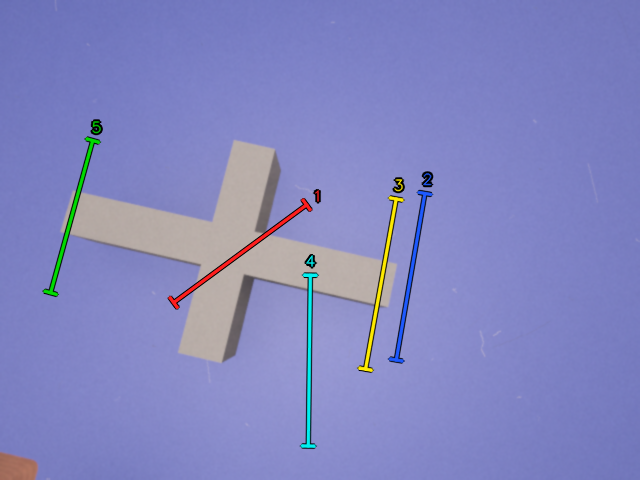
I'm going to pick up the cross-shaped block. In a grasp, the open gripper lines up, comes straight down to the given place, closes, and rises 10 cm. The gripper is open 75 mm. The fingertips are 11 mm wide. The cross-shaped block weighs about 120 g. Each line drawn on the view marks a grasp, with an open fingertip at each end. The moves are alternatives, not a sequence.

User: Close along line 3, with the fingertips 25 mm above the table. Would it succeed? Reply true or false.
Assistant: true

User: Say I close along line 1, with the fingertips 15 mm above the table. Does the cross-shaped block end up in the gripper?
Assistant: Yes.

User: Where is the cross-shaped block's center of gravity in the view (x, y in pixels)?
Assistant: [234, 252]
